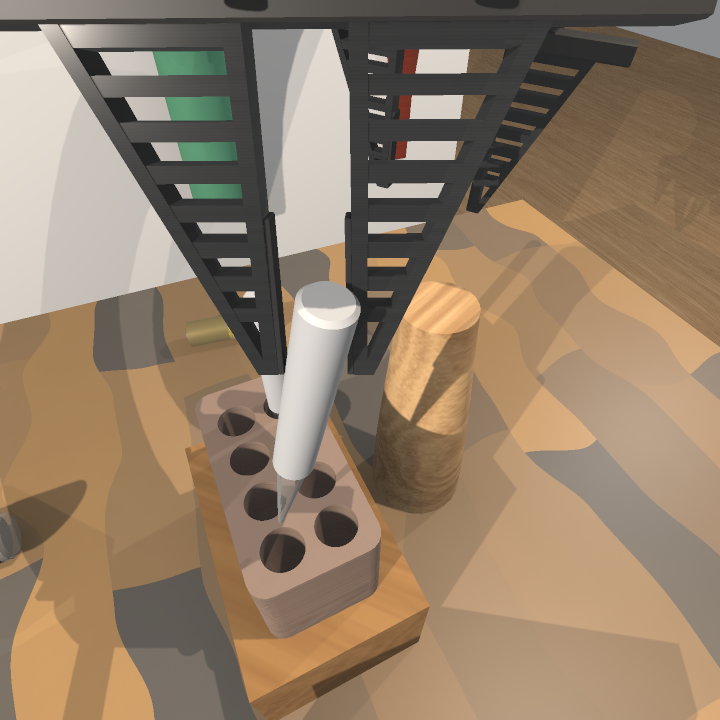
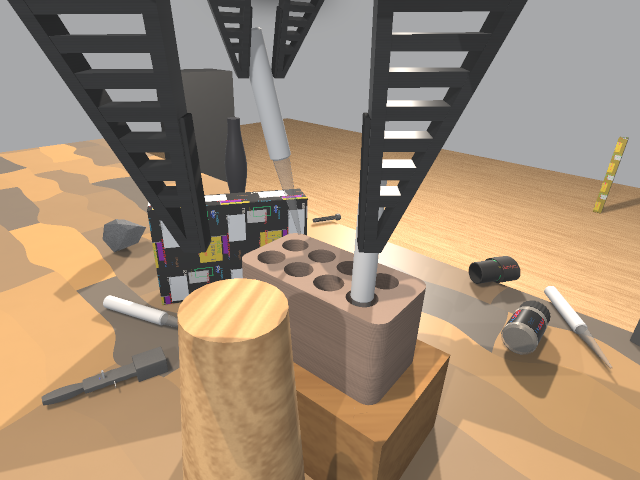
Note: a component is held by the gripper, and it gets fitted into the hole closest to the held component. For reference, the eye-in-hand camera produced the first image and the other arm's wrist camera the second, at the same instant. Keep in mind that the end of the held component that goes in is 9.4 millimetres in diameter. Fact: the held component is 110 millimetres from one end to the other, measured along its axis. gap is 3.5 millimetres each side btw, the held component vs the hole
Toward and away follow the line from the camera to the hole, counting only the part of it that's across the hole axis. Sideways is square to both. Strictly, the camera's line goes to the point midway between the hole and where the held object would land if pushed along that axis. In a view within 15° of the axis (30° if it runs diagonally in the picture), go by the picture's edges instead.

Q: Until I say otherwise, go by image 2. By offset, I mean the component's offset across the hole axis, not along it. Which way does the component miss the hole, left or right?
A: right
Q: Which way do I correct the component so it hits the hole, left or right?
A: left
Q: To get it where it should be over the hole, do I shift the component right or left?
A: left
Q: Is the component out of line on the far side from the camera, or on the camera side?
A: On the camera side, 5.5 mm.
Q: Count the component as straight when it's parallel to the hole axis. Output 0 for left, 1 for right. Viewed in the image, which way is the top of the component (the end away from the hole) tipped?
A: 0
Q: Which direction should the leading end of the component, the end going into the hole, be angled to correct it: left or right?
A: left
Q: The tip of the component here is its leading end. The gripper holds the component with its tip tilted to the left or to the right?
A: The tip is tilted to the right.
